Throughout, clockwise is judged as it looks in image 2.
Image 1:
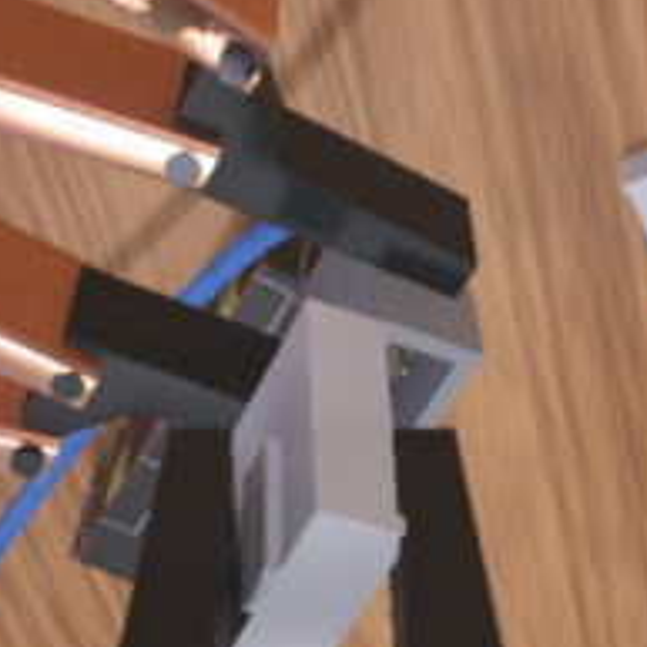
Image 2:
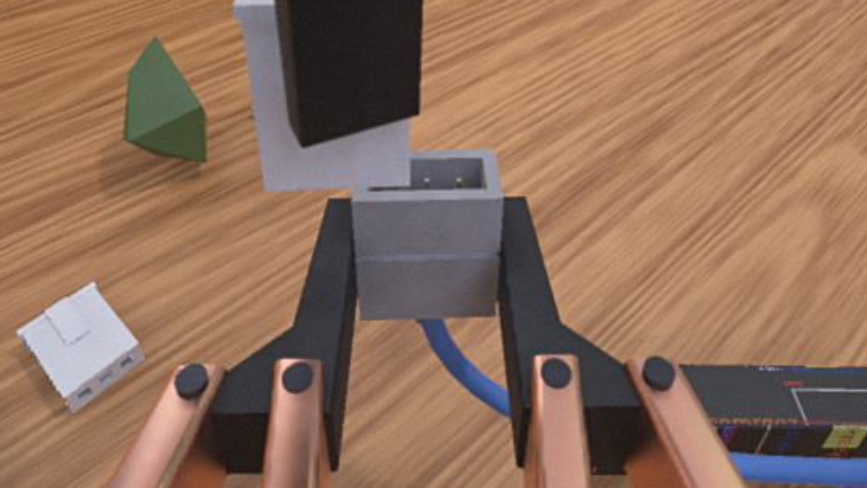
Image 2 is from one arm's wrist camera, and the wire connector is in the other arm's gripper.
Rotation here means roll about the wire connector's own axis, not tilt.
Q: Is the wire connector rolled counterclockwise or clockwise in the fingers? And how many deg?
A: 23 deg clockwise
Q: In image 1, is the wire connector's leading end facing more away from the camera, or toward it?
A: away
